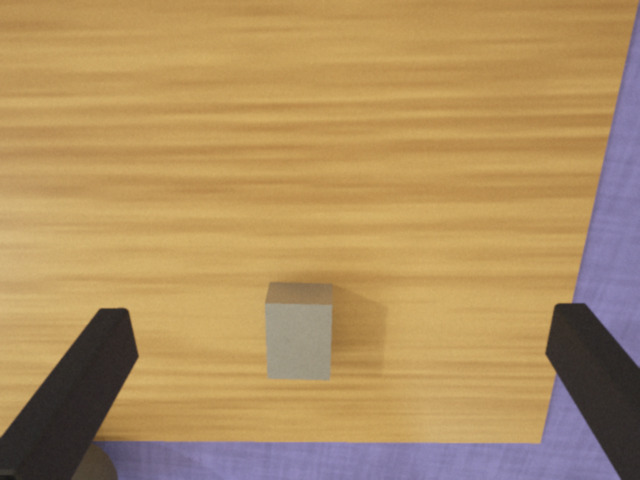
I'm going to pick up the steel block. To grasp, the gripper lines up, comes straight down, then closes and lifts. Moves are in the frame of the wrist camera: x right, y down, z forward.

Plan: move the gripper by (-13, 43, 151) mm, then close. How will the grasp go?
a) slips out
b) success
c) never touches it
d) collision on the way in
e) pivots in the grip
b

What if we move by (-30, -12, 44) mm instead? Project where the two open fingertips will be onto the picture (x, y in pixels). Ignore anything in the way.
(87, 265) and (376, 261)

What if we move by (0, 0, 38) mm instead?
(183, 308) and (487, 305)

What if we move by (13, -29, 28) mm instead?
(223, 204) and (550, 198)

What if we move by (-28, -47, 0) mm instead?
(1, 108) and (411, 98)

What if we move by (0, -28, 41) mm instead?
(186, 209) and (483, 204)
